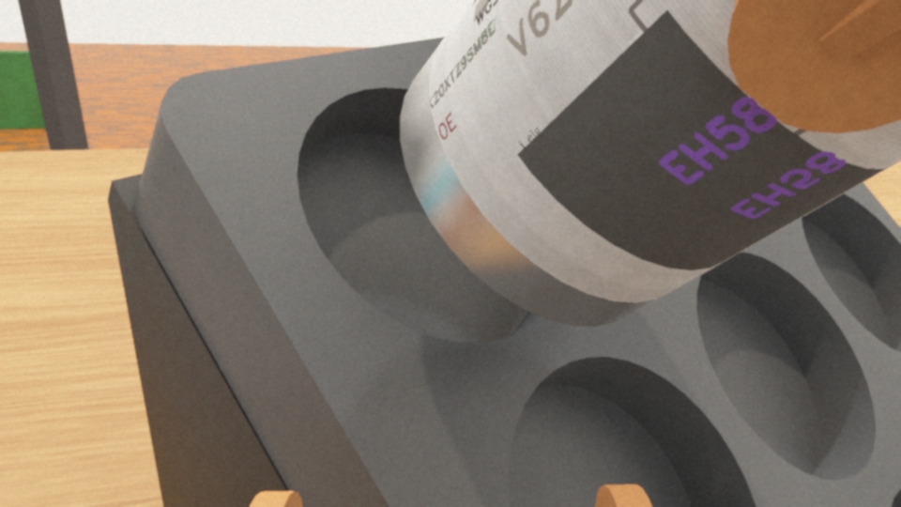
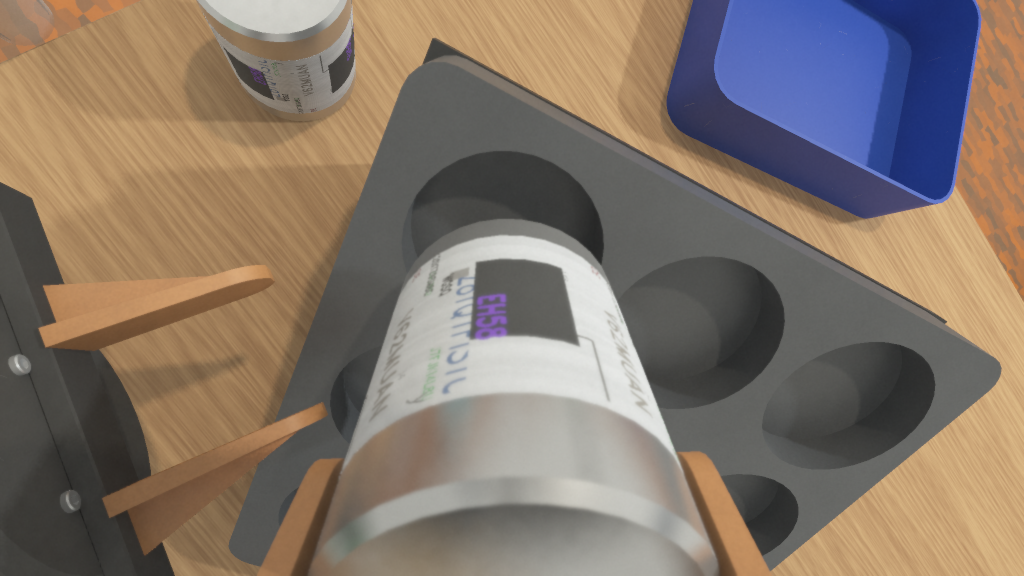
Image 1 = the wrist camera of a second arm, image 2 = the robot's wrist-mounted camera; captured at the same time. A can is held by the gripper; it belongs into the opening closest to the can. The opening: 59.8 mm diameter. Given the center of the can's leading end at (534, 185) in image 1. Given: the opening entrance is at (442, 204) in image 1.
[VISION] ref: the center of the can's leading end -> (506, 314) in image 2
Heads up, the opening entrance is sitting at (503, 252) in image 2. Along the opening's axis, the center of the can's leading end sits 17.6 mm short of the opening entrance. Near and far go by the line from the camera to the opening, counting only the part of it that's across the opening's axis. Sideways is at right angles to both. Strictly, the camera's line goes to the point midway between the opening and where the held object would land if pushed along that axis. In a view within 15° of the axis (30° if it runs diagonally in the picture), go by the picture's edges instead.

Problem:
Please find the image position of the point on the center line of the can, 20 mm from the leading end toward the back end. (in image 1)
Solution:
(607, 120)
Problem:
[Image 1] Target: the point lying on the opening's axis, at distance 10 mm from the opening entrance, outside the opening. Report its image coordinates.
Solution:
(466, 176)
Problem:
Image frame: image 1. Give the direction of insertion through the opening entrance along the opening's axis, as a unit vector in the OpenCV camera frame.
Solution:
[-0.48, 0.49, 0.73]
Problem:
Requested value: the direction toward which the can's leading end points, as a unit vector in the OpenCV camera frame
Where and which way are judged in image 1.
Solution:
[-0.52, 0.46, 0.72]
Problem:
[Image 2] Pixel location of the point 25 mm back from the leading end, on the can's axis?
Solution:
(507, 373)
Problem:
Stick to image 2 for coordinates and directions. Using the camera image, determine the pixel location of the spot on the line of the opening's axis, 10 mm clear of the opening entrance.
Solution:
(503, 267)
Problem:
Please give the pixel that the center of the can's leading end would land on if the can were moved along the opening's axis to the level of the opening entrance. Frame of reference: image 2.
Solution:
(506, 284)
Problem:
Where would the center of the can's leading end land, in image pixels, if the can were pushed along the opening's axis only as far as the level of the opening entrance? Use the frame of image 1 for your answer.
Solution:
(485, 233)
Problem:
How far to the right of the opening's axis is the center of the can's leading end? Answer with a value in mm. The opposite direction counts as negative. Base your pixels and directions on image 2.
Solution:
+1
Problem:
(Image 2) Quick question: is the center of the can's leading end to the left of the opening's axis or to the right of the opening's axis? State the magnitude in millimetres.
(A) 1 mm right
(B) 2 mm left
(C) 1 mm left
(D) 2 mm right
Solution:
A
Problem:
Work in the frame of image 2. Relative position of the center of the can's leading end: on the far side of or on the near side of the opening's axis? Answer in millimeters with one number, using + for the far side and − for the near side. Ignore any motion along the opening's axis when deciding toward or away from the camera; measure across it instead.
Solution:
+11
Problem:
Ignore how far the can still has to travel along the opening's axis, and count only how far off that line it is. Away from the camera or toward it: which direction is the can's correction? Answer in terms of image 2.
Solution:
Toward the camera.
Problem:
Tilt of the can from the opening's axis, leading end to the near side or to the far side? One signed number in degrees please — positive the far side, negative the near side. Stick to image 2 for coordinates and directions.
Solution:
-3
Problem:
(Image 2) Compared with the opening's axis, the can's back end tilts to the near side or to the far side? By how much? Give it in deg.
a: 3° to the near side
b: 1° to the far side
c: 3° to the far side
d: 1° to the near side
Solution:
c
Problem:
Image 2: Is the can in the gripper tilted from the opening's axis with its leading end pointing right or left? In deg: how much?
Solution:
1° left
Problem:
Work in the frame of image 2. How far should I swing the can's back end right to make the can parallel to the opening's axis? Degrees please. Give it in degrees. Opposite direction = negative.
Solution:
-1
